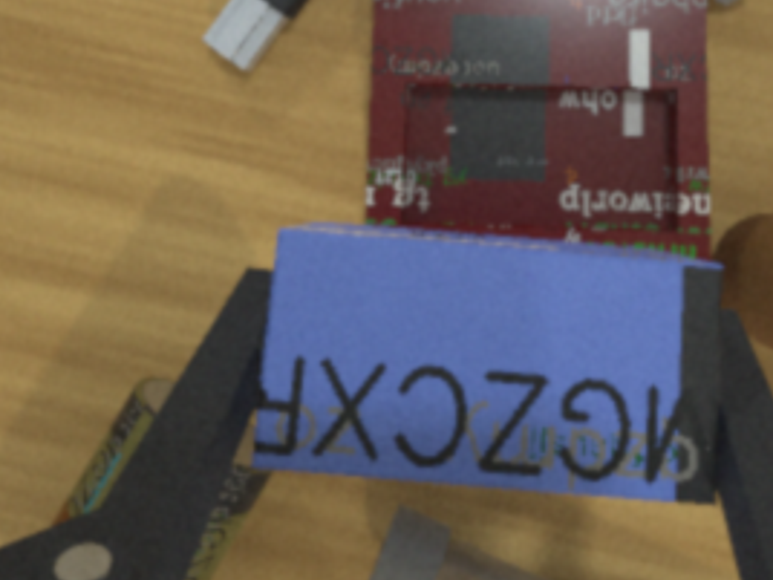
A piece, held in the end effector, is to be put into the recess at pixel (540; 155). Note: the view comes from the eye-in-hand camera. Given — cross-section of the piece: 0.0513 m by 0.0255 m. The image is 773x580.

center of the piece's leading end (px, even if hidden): (478, 321)
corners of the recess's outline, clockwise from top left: (405, 81), (677, 88), (679, 232), (401, 224)
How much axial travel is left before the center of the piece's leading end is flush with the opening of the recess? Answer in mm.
Can't tell exactly from nearly end-on: roughly 30 to 53 mm. A look from the side would help.
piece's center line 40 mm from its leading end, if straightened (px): (478, 369)
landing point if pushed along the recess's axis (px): (478, 291)
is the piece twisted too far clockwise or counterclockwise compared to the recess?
clockwise
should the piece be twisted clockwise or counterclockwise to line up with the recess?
counterclockwise
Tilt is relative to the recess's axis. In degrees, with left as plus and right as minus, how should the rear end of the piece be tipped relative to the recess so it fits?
+2.0°
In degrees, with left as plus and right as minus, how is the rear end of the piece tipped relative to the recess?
-2.0°
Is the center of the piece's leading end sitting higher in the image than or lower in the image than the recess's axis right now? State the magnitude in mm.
lower, 25 mm
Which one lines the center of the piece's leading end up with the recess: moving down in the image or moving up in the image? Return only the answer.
up
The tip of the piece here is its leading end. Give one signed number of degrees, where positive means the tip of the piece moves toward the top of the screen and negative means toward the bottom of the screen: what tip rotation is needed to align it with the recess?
1.6
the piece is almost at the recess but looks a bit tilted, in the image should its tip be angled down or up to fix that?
its tip should be angled up.
